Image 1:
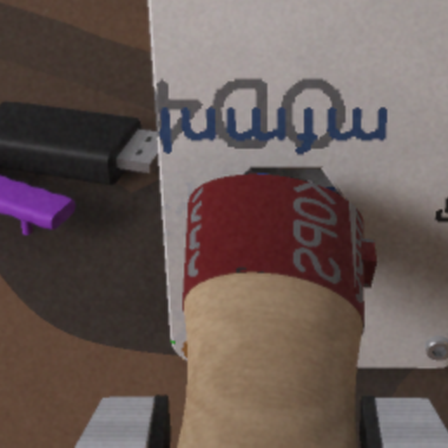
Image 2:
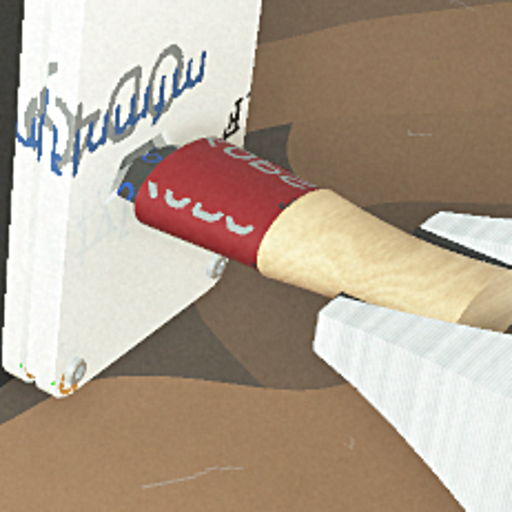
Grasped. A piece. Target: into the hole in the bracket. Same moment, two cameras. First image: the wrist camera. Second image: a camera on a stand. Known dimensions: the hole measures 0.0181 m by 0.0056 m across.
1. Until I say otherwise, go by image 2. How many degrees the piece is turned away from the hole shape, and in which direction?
9° clockwise

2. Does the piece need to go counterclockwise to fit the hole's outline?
Yes

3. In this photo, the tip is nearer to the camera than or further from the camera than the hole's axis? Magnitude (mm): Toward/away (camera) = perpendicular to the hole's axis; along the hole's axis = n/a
1.9 mm nearer

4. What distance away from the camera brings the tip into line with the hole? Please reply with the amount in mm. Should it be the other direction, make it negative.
+1.9

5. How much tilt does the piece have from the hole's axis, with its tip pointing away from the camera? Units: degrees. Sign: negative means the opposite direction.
+1
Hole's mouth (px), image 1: [286, 185]
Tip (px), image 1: [276, 188]
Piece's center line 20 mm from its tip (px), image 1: [274, 273]
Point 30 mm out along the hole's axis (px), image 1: [291, 321]
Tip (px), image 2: [149, 165]
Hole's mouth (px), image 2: [143, 161]
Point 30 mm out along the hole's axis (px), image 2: [303, 231]
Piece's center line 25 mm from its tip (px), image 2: [280, 225]
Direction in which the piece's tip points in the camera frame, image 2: [-0.73, -0.37, 0.58]
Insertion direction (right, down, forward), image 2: [-0.75, -0.36, 0.56]
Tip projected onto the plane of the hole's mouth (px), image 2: [137, 160]
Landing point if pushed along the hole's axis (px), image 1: [276, 180]

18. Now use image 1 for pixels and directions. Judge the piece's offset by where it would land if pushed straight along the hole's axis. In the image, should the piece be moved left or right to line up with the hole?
Right
